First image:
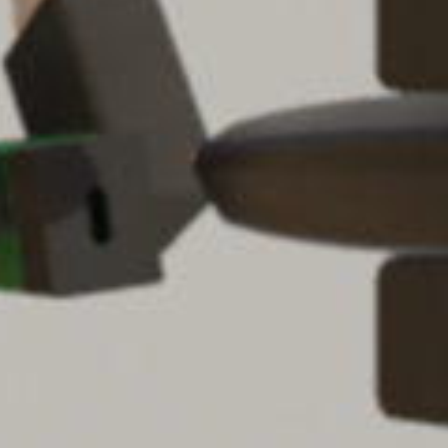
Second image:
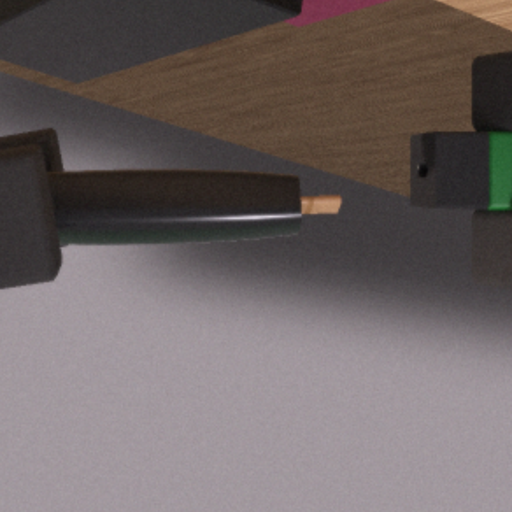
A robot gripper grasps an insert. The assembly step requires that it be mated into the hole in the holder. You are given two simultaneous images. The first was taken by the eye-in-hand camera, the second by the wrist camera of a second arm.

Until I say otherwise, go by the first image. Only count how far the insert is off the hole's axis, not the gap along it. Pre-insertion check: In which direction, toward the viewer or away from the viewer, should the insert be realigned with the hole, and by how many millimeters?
Toward the viewer, 3 mm
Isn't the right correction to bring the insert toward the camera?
Yes
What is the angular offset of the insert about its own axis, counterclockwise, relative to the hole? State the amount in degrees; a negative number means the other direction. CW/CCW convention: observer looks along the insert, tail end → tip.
24
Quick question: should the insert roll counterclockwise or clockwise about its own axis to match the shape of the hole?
Clockwise
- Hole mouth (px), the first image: [99, 215]
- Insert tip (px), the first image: [208, 173]
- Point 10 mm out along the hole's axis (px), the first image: [162, 217]
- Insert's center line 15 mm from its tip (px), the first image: [328, 173]
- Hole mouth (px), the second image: [422, 170]
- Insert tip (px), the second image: [338, 204]
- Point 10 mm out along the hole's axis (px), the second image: [332, 170]
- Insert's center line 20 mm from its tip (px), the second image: [160, 207]
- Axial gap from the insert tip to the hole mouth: 10 mm
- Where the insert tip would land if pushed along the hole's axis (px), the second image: [427, 204]
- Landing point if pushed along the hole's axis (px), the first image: [145, 174]
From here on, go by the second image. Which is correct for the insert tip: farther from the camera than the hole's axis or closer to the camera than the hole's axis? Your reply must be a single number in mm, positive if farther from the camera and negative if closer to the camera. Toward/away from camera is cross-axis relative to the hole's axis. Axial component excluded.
-2
